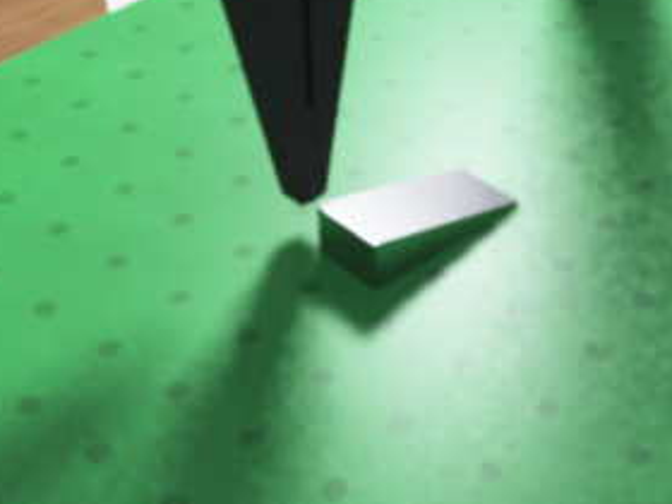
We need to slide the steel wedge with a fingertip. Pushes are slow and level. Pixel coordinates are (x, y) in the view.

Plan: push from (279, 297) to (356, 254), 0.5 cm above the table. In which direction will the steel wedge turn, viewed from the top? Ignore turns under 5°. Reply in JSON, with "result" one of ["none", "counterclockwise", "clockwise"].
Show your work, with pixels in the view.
In the view, it goes mostly right.
The center of mass is at (403, 223). Projected to the push's height, it's at (403, 228).
The push's line passes through the center of mass.
Pushing right, through the center of mass, slides it with almost no turn.
Answer: {"result": "none"}
